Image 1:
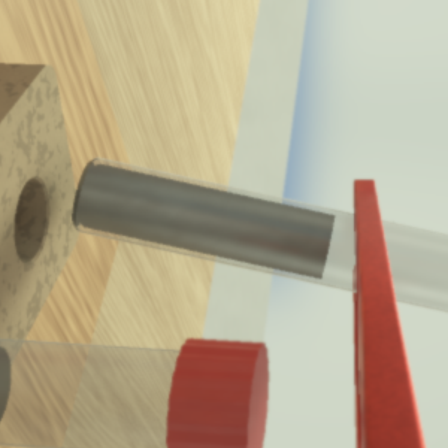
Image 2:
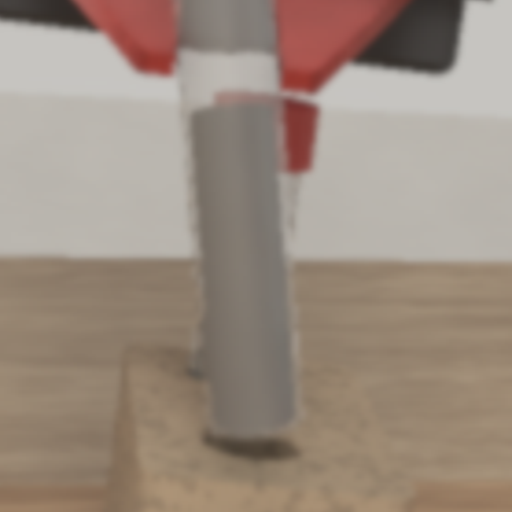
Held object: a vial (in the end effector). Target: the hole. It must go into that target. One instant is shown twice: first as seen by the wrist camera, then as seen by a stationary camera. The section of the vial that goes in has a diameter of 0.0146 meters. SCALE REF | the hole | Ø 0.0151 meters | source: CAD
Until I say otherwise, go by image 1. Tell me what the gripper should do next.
Tilt the vial's back end 9° up in the image and 7° closer to the camera, pivoting on its tip. Move the vial 5.5 mm down in the image and 9.3 mm closer to the camera. Then push it straight in.
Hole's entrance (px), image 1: (32, 220)
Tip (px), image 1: (83, 193)
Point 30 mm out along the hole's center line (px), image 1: (195, 228)
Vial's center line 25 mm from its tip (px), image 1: (211, 221)
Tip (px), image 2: (255, 427)
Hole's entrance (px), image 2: (251, 444)
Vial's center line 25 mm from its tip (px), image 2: (242, 263)
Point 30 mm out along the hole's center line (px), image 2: (277, 254)
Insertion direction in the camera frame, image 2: [-0.13, 0.98, 0.14]
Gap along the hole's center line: 5.8 mm
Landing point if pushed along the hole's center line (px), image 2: (250, 464)
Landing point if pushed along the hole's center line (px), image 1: (54, 191)
